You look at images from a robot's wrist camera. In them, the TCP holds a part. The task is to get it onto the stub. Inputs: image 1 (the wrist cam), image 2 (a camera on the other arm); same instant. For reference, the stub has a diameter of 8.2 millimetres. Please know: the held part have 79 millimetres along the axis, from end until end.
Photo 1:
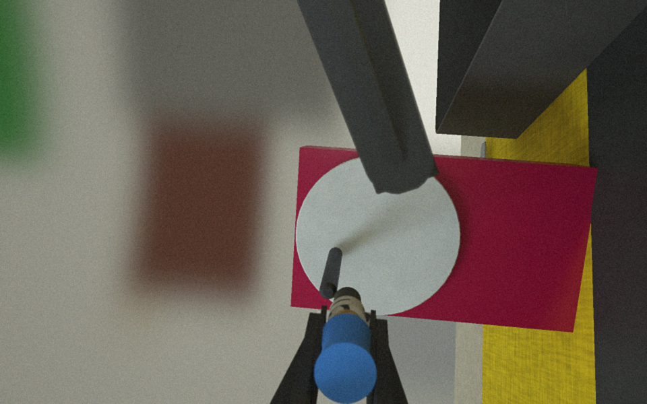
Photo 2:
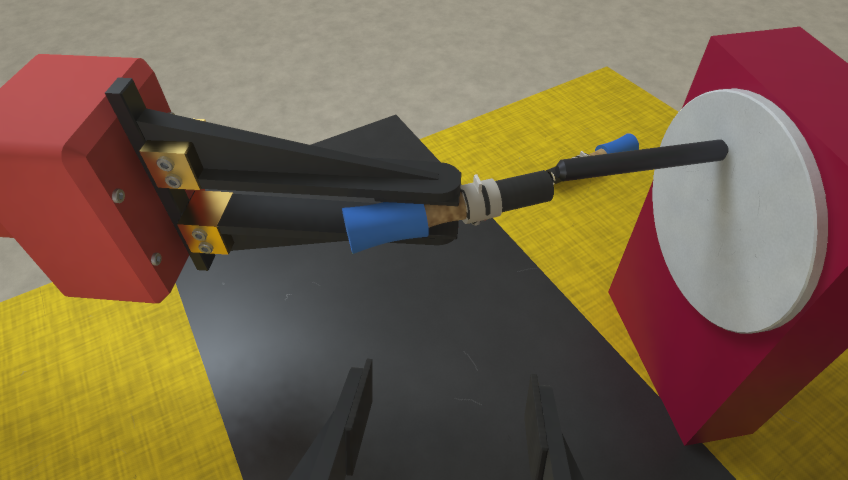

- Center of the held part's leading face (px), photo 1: (347, 300)
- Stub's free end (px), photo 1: (327, 292)
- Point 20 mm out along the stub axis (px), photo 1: (324, 308)
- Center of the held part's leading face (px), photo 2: (547, 185)
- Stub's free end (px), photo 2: (557, 171)
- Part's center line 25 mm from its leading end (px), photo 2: (486, 199)
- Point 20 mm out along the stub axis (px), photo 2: (505, 177)
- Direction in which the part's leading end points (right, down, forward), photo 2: [0.96, -0.23, 0.16]
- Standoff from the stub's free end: 1.8 mm
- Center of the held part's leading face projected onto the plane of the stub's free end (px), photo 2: (551, 185)
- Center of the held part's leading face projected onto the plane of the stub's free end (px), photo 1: (347, 298)
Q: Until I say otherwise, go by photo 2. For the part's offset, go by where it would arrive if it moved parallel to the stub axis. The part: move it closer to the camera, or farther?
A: Closer
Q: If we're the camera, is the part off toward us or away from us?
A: away from us
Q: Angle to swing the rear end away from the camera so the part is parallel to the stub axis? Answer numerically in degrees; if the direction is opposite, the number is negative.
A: 4
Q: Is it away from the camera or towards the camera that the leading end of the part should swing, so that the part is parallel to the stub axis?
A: Towards
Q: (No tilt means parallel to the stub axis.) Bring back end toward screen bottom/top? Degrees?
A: Toward screen top, 5°
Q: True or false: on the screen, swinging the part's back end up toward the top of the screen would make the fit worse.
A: False
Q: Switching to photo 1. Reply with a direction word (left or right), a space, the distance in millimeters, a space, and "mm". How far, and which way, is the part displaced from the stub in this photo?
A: right 9.2 mm
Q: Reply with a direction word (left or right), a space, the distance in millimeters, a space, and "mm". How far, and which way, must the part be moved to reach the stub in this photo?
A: left 9.2 mm
